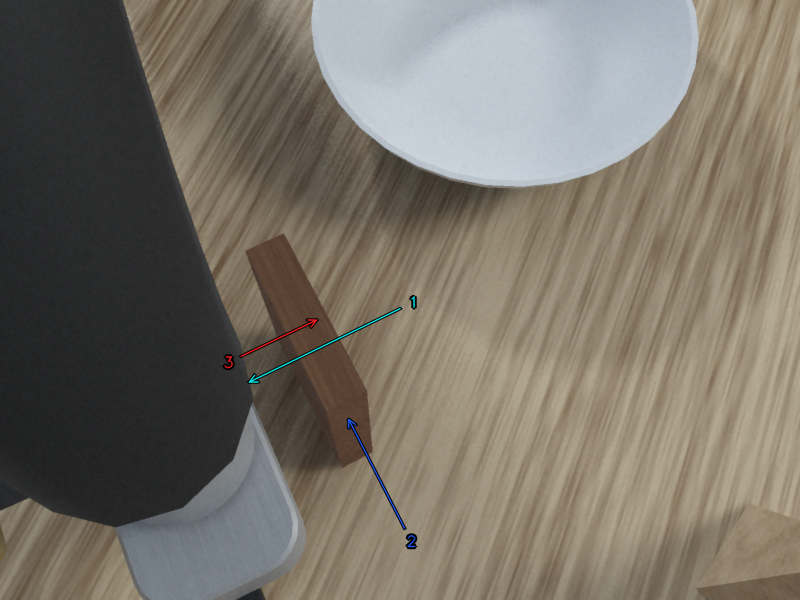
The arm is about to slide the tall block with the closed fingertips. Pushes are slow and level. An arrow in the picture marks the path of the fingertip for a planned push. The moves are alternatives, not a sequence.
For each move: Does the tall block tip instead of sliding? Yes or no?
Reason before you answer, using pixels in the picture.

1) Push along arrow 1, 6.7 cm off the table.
Center of mass: [315, 362]
Path: [400, 308] to [249, 381]
The push is 6.7 cm up, and the edge of the base is 0.8 cm past the center of mass.
Tipping takes table friction over about 0.1, and most tables have more.
Answer: Yes

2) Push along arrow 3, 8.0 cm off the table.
Center of mass: [315, 362]
Path: [240, 356] to [316, 320]
The push is 8.0 cm up, and the edge of the base is 0.8 cm past the center of mass.
Tipping takes table friction over about 0.1, and most tables have more.
Answer: Yes
